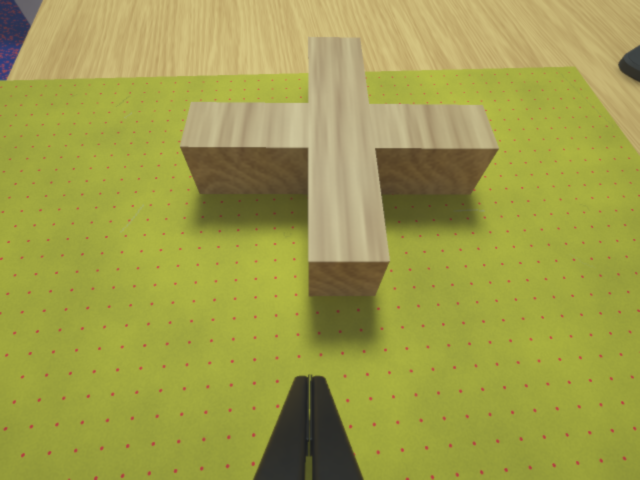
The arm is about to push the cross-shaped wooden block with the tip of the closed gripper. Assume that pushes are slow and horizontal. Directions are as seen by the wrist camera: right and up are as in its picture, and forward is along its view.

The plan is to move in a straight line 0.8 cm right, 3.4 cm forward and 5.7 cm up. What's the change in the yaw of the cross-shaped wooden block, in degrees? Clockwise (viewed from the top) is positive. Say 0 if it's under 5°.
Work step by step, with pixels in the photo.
The push goes from [309, 381] to [330, 222].
In the photo, it goes mostly up.
The center of mass is at [337, 150].
The push's line passes through the center of mass.
Pushing up, through the center of mass, slides it with almost no turn.
Answer: 0
